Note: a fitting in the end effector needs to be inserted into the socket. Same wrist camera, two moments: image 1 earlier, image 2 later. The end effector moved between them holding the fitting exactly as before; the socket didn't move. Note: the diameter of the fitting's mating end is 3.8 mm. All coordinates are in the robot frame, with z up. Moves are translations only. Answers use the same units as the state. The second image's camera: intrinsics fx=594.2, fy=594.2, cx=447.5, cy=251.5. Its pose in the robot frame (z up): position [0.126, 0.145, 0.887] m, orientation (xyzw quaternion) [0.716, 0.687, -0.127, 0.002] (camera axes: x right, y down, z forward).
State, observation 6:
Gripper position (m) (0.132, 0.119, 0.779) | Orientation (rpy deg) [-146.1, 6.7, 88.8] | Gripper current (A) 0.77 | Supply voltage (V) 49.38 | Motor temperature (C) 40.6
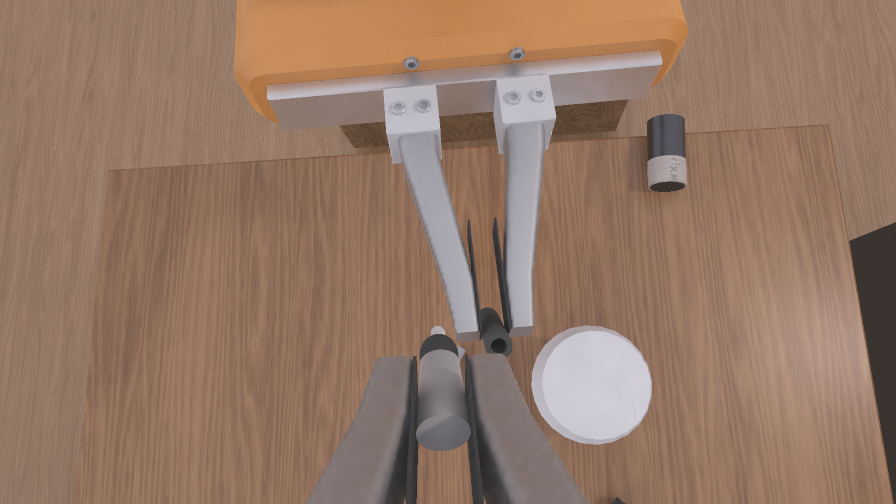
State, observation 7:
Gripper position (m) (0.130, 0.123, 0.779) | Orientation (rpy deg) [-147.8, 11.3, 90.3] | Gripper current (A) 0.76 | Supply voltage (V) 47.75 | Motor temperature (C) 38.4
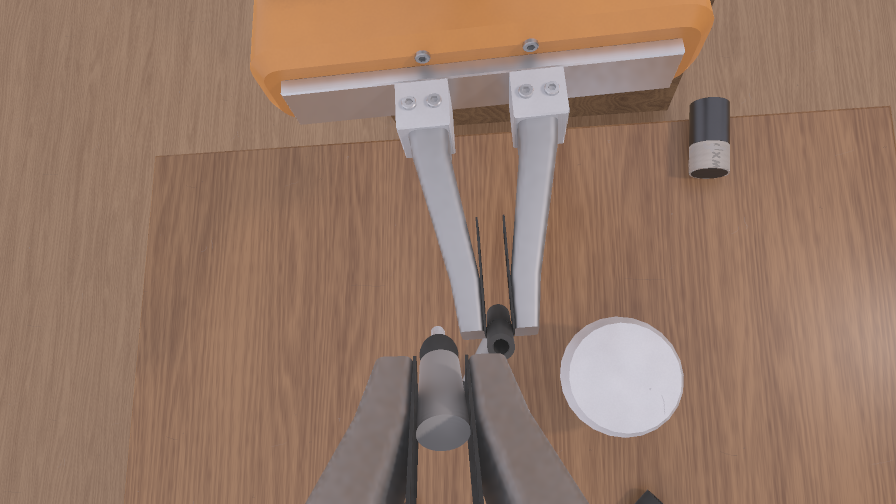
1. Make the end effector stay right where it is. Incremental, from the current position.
(0.000, 0.000, 0.000)
